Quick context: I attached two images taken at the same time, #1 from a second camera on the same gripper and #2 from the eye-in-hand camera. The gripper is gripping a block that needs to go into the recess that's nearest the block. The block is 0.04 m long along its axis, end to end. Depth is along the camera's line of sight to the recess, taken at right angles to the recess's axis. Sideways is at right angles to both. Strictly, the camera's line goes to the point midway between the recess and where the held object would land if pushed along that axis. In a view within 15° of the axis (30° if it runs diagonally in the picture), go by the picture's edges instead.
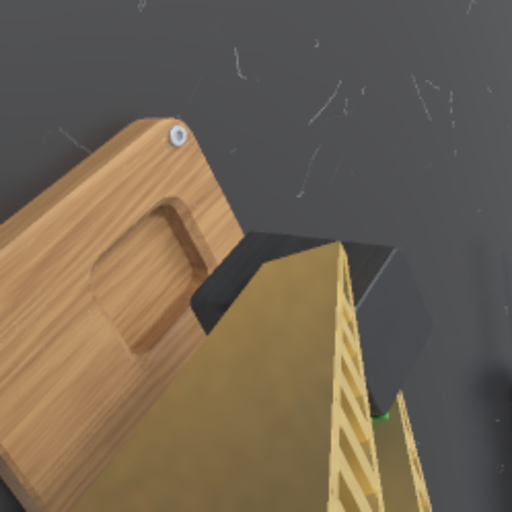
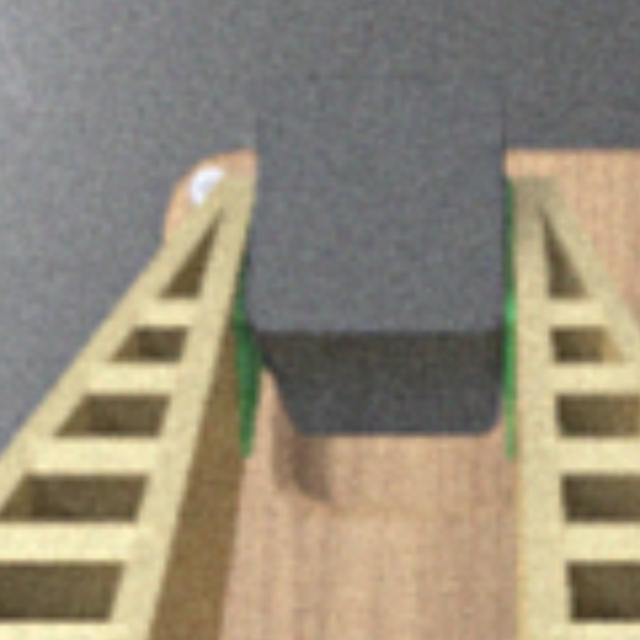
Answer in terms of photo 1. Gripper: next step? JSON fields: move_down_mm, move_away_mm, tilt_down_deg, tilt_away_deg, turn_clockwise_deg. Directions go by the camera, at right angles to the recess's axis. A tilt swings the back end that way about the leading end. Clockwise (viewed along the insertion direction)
{"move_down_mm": -1.3, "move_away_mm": 0.5, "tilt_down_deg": 0, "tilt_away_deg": 0, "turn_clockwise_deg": 0}
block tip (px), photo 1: (241, 300)
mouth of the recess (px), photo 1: (159, 278)
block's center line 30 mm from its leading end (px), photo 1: (350, 321)
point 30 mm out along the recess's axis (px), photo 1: (247, 294)
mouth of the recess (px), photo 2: (404, 373)
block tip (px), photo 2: (398, 322)
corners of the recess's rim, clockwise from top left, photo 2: (301, 256), (515, 256), (518, 500), (284, 500)
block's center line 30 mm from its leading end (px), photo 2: (384, 234)
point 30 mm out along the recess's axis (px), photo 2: (394, 306)
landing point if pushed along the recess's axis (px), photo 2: (408, 385)
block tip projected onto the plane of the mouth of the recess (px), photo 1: (156, 283)
